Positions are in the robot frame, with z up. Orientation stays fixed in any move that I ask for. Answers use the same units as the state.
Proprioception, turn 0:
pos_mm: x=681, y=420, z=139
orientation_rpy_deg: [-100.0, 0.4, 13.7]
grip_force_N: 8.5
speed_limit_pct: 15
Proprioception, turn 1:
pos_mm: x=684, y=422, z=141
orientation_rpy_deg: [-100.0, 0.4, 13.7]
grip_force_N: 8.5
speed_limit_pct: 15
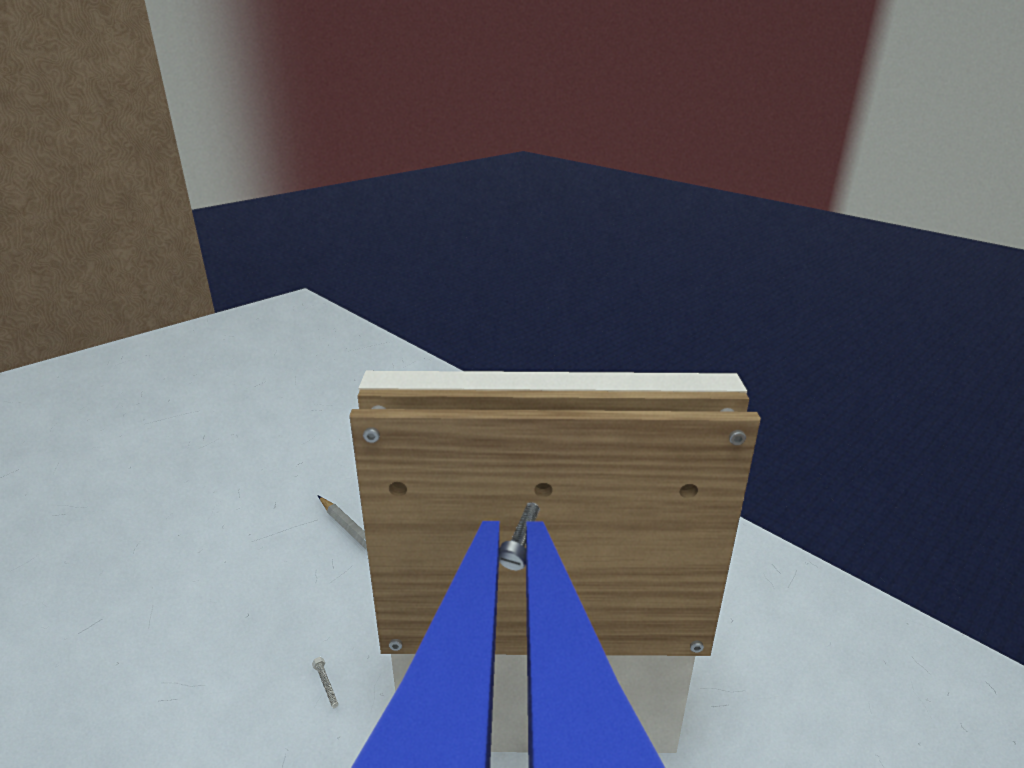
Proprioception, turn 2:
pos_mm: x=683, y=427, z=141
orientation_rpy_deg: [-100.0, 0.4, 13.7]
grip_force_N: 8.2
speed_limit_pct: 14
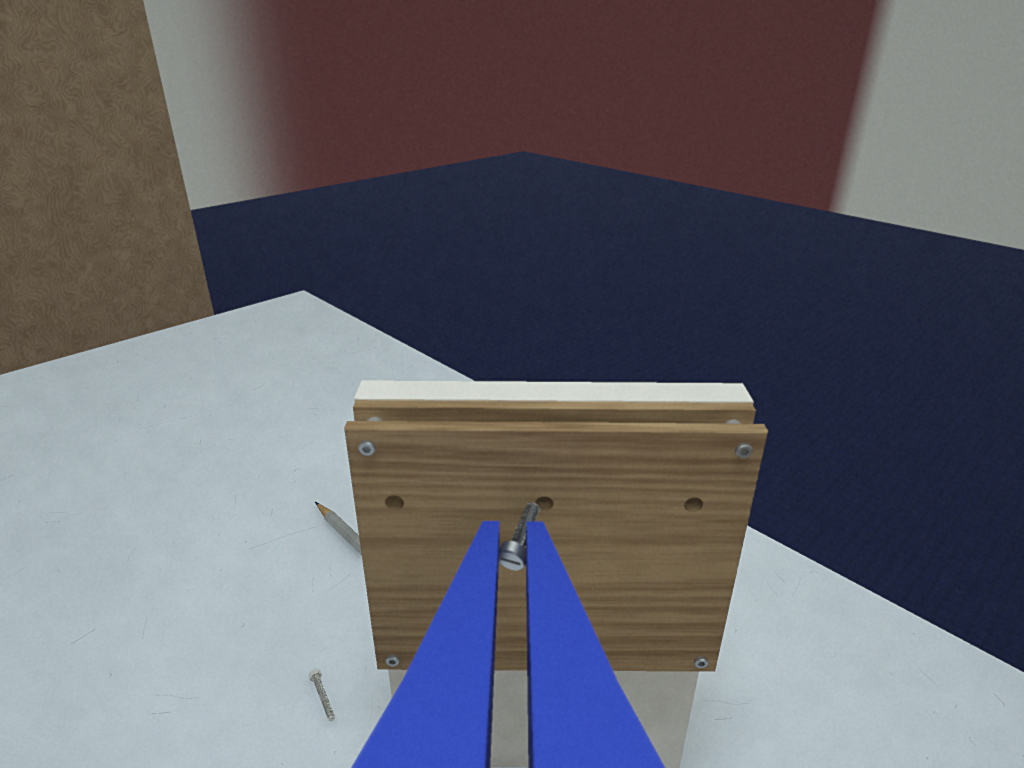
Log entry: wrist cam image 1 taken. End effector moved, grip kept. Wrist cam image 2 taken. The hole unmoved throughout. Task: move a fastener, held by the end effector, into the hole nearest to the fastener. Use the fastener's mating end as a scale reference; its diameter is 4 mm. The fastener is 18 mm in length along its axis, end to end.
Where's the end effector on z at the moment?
141 mm
